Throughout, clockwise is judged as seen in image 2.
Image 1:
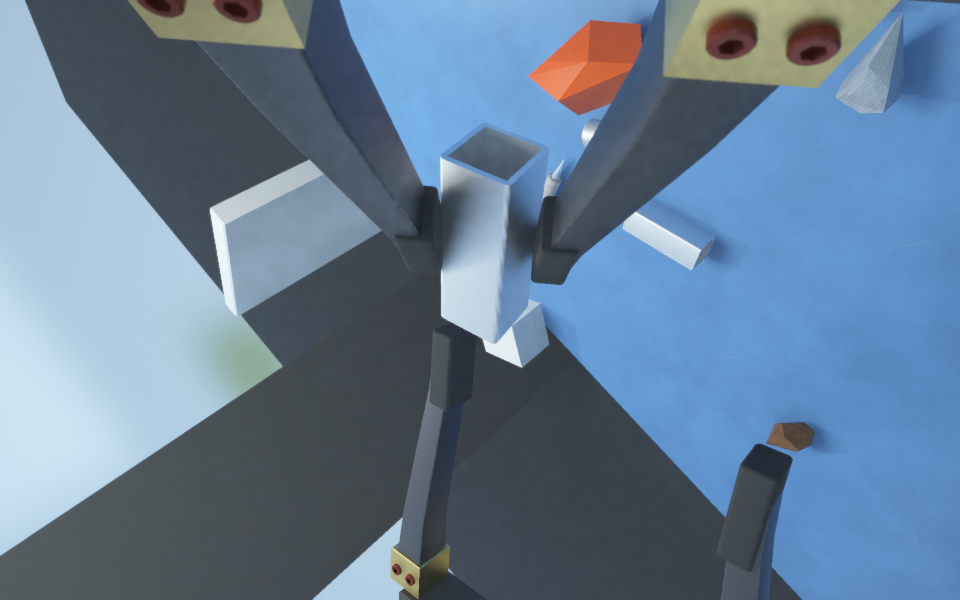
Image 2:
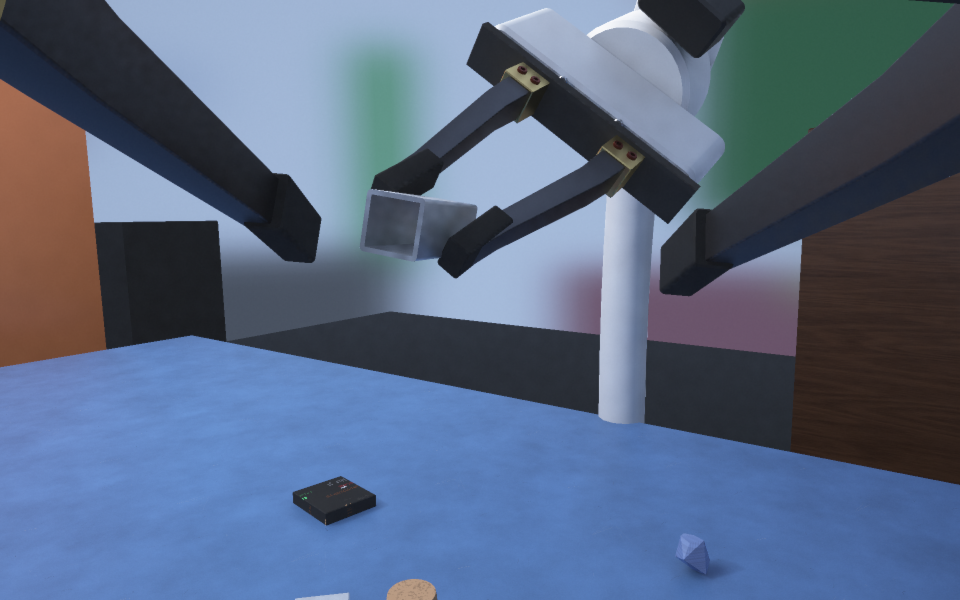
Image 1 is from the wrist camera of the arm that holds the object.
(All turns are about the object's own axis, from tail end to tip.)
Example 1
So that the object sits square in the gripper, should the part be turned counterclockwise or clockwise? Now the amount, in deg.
clockwise, 29 deg
